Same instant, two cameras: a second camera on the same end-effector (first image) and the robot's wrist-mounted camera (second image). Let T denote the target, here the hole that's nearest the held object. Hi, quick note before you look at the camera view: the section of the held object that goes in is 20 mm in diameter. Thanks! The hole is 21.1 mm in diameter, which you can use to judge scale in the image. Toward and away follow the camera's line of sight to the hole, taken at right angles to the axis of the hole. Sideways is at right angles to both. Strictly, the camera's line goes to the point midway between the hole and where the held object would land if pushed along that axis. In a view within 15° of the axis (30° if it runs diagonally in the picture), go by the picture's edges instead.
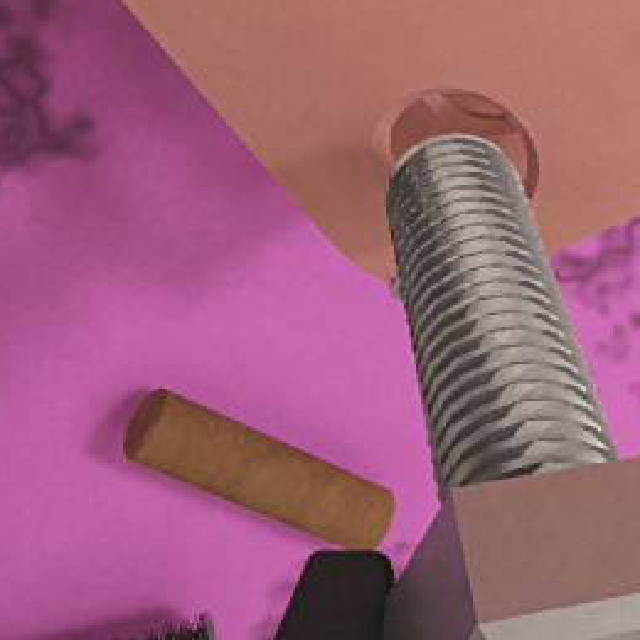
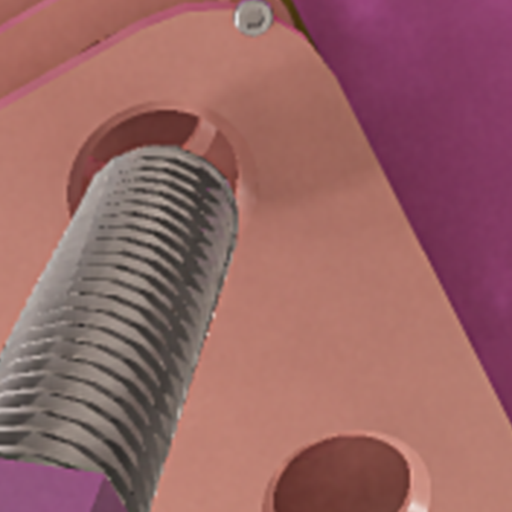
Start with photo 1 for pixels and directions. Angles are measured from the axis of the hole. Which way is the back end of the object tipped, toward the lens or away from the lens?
Toward the lens
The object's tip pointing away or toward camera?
away
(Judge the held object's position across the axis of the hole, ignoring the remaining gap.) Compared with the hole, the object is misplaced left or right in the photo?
Right
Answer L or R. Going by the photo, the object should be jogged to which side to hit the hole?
L
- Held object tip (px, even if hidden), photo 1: [452, 190]
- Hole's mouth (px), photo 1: [455, 163]
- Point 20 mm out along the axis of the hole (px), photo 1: [429, 240]
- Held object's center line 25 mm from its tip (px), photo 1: [478, 287]
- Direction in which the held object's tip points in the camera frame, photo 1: [-0.25, -0.59, 0.77]
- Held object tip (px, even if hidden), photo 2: [163, 214]
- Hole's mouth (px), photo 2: [162, 191]
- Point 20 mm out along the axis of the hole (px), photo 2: [184, 257]
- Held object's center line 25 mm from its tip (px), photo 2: [123, 308]
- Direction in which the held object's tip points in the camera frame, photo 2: [0.25, -0.48, 0.84]
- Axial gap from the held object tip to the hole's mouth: 7.4 mm
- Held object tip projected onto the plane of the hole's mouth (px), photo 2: [156, 190]
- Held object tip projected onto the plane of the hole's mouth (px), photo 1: [461, 163]
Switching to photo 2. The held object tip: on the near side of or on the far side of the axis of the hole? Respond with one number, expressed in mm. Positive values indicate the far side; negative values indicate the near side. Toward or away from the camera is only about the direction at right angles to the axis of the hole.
-0.3
